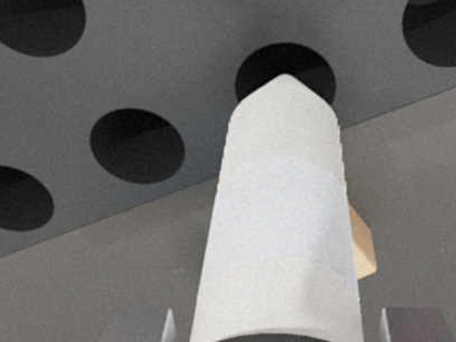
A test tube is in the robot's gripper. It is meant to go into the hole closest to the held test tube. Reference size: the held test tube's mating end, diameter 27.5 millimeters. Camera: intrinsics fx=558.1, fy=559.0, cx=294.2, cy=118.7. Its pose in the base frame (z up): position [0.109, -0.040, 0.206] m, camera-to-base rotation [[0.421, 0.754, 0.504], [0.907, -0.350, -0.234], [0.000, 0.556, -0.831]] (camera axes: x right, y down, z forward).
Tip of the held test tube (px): (285, 85)
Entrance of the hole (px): (285, 88)
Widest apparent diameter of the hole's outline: 101 px
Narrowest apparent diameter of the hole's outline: 87 px
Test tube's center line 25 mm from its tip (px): (283, 134)
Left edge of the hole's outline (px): (234, 86)
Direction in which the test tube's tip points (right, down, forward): [0.00, -0.54, 0.84]
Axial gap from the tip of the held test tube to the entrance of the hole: 3 mm
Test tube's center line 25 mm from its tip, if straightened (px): (284, 136)
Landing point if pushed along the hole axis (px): (285, 80)
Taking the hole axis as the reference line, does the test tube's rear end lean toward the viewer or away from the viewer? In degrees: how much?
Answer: 1 degree toward
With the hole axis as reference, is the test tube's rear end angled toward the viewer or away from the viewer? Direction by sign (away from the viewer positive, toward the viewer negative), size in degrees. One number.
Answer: -1
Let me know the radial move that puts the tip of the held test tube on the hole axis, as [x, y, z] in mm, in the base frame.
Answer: [2.4, -1.2, 0.0]
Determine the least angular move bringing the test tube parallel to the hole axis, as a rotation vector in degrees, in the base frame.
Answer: [0, 1, 0]
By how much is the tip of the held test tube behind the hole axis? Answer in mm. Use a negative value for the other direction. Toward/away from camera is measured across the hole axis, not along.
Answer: -3
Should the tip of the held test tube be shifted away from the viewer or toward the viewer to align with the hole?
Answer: Away
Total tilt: 1 degree
